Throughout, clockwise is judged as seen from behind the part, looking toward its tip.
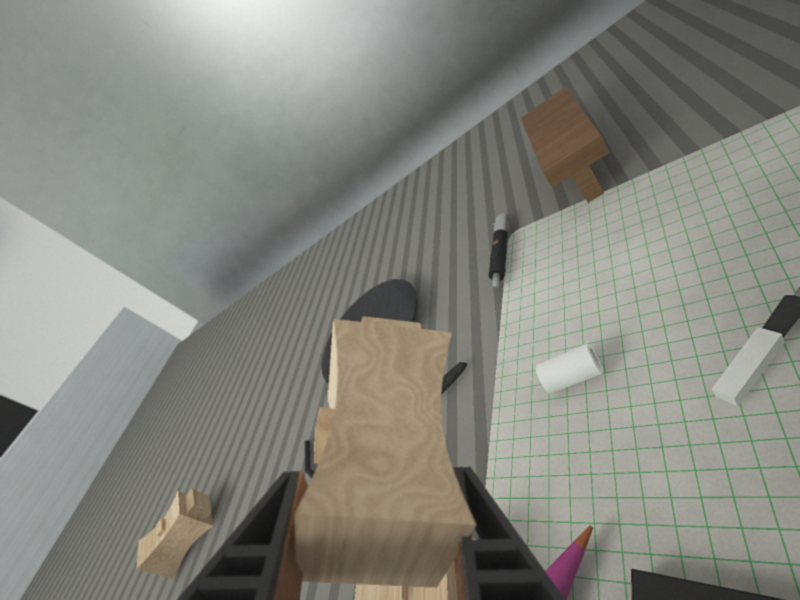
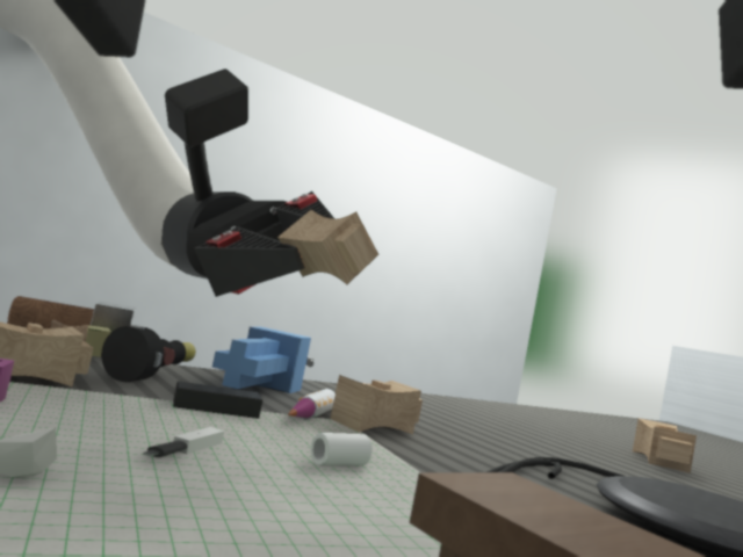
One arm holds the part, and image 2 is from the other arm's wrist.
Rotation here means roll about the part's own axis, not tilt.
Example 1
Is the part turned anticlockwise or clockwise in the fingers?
Clockwise

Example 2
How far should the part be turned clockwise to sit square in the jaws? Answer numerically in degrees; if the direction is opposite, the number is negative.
-11.4
